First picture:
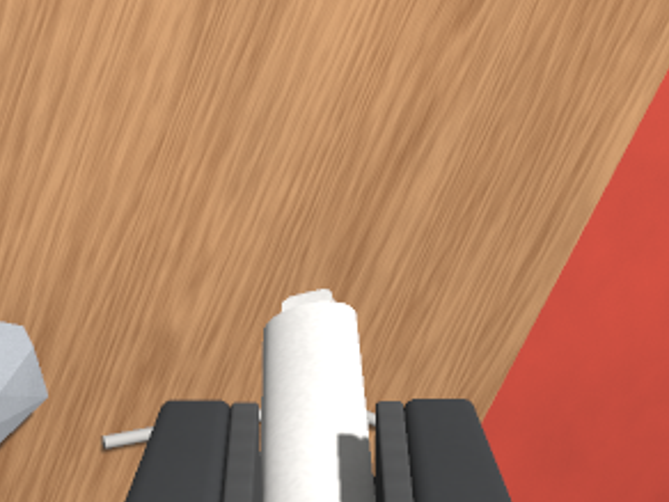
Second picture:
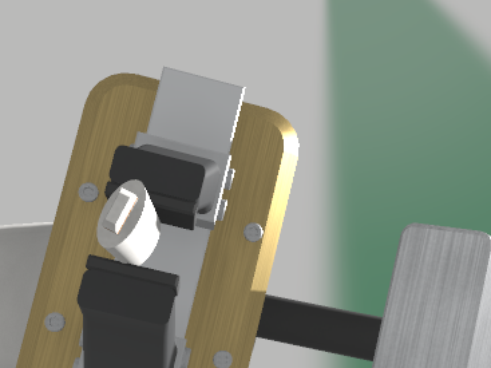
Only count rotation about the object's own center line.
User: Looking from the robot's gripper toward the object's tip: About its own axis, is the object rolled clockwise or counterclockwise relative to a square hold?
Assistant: counterclockwise
